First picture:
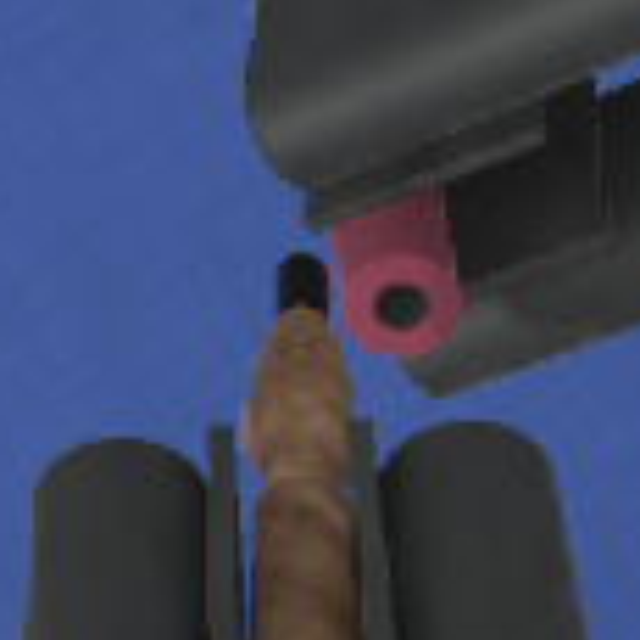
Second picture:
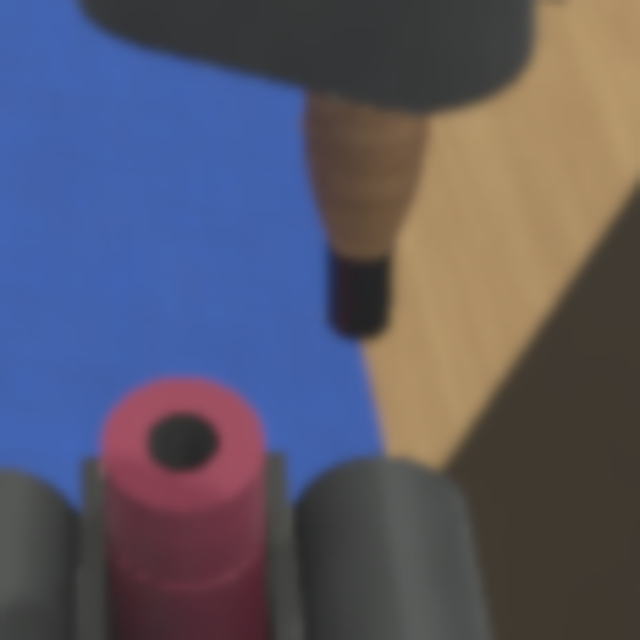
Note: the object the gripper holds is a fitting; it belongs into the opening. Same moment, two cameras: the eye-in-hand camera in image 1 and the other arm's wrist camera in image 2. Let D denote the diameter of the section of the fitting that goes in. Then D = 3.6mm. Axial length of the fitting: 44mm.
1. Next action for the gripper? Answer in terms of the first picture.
Tilt the fitting's tail end 2 deg right, pivoting on its tip. Shift the fitting 6.7 mm right and 7.6 mm away from the camera. Then slide it straight in.
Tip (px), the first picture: (301, 274)
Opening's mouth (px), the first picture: (401, 306)
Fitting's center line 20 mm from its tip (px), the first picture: (303, 484)
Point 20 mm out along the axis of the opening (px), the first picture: (430, 510)
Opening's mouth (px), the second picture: (182, 442)
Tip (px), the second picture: (358, 318)
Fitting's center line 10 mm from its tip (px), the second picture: (363, 172)
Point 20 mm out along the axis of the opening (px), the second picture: (172, 156)
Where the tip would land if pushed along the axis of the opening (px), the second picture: (356, 389)
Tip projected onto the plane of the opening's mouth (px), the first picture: (297, 226)
